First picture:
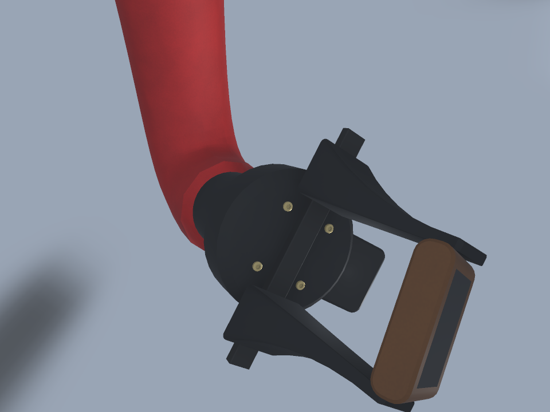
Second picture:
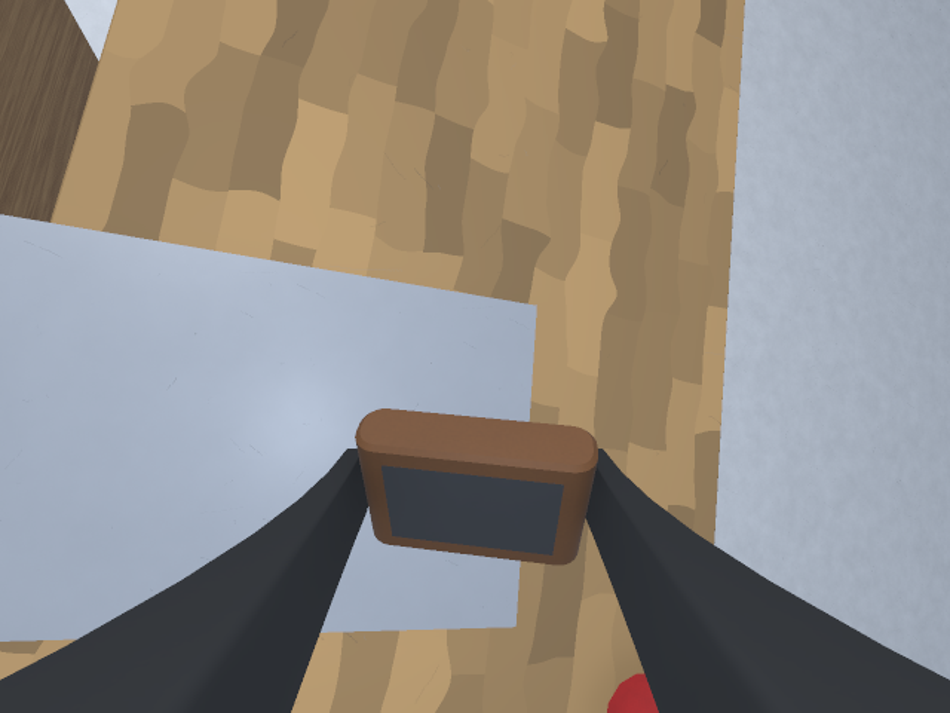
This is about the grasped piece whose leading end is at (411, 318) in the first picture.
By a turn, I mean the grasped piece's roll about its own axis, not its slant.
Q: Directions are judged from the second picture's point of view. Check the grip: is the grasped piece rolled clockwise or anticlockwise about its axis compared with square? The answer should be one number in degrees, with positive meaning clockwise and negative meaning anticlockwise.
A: 8
